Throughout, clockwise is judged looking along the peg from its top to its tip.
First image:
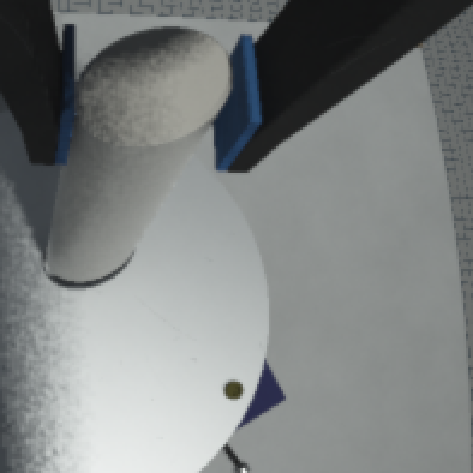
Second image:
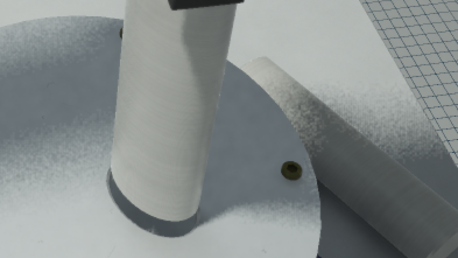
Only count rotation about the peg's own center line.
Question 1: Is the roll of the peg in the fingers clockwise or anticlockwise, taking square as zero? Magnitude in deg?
Anticlockwise, 29°

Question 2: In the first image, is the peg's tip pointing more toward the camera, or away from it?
Away
